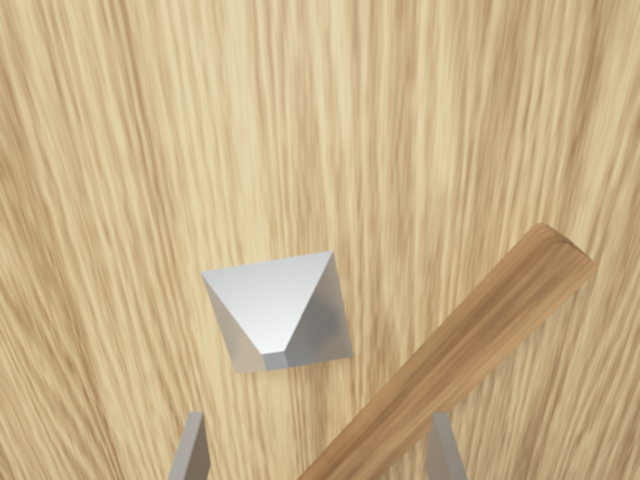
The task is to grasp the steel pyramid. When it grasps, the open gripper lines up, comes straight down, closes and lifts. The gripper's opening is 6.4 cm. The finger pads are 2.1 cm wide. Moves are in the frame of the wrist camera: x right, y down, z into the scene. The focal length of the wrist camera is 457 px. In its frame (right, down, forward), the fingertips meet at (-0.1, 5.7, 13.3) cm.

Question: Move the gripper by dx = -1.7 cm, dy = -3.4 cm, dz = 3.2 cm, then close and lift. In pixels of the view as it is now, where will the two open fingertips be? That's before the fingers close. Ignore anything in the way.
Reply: (184, 304) and (361, 305)

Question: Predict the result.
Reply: It slips out of the fingers as they lift.

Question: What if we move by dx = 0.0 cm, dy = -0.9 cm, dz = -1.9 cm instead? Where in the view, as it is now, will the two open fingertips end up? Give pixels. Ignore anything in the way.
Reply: (189, 434) and (445, 435)

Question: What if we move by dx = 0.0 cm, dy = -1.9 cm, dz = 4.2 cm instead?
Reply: (234, 340) and (402, 340)
